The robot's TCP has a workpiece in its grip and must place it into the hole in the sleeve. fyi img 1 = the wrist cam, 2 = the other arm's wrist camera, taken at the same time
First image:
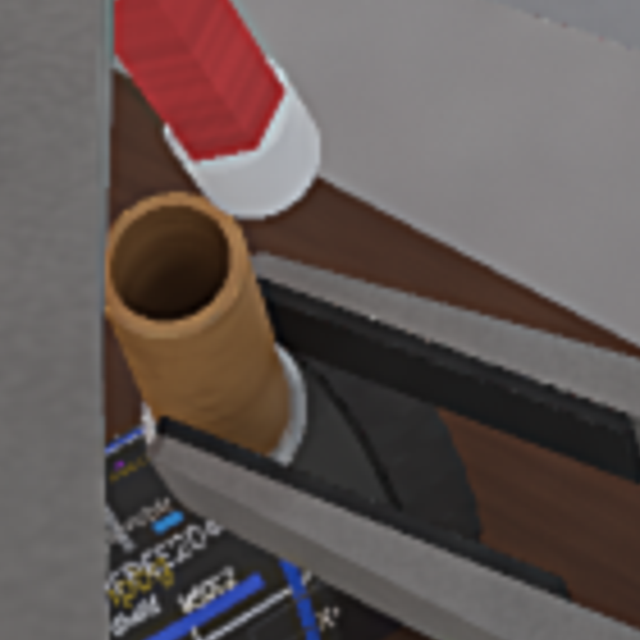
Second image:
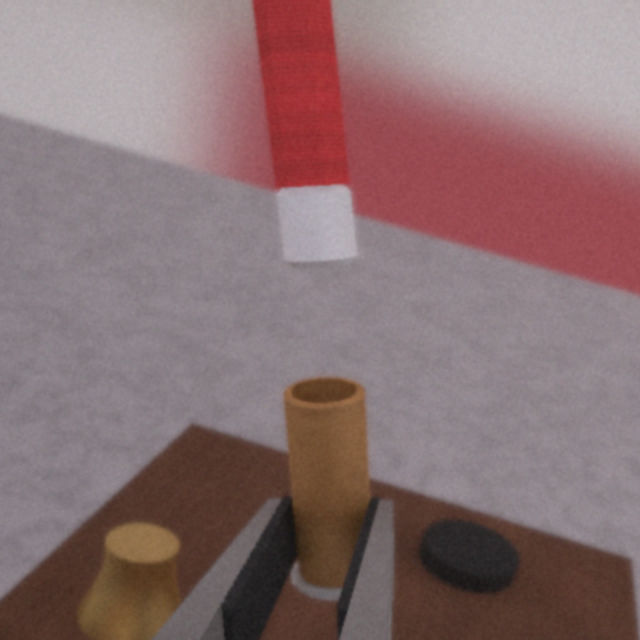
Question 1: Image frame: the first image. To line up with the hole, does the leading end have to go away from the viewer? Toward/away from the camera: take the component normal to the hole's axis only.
yes
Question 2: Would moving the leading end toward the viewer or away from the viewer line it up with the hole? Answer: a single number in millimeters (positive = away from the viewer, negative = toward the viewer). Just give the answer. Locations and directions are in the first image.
6.0
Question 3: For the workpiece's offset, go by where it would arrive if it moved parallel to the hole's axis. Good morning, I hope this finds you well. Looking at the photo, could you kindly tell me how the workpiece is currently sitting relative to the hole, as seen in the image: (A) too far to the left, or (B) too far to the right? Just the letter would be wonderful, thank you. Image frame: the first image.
B
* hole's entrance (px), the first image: [170, 262]
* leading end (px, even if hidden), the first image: [262, 162]
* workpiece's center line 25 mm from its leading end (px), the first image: [170, 24]
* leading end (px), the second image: [321, 264]
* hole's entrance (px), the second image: [324, 390]
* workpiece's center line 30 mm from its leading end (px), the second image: [296, 43]
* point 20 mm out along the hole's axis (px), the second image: [316, 276]
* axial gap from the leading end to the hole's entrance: 24.9 mm
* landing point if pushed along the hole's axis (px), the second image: [331, 417]
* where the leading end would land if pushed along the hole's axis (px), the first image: [295, 281]
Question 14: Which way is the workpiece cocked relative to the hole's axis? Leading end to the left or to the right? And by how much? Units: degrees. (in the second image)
right, 3°
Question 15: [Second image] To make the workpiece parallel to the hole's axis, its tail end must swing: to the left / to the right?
right
